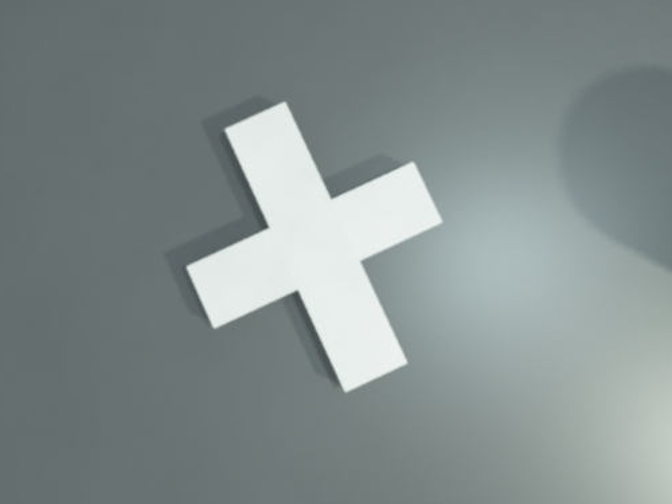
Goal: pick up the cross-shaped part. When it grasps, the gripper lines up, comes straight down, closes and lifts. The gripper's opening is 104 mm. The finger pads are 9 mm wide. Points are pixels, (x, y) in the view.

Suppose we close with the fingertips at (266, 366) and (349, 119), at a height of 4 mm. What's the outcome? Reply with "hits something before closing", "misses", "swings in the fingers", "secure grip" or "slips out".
secure grip
